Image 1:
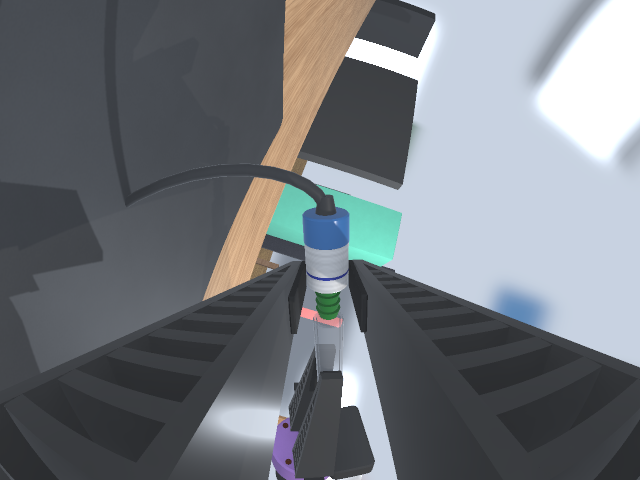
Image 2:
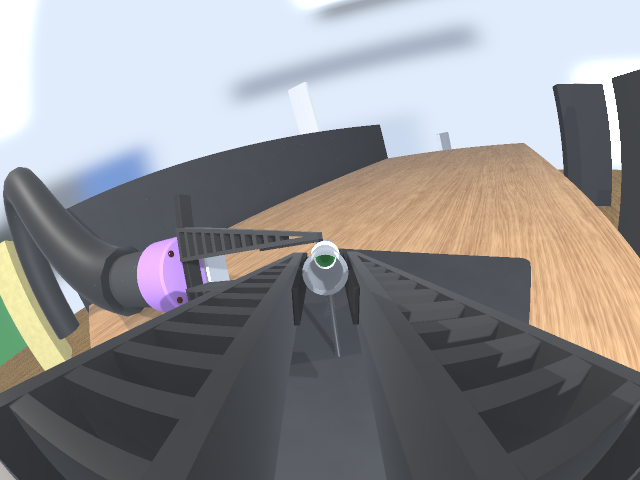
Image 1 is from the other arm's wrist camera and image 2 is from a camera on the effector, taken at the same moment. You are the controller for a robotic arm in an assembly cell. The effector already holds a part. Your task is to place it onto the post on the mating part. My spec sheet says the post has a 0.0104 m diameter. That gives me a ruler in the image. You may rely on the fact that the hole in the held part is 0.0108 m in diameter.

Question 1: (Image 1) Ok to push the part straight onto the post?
Yes. It's lined up and straight, so push it straight on.
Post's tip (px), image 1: (328, 313)
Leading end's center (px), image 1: (328, 318)
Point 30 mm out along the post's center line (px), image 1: (329, 358)
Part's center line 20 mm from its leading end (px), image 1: (329, 348)
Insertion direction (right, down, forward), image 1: [-0.02, -0.91, -0.41]
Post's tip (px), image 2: (325, 257)
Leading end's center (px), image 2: (325, 258)
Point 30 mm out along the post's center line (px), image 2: (325, 263)
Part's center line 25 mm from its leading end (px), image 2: (325, 263)
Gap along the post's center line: 2 mm
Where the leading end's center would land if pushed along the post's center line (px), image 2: (325, 257)
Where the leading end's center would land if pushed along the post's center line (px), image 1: (328, 313)
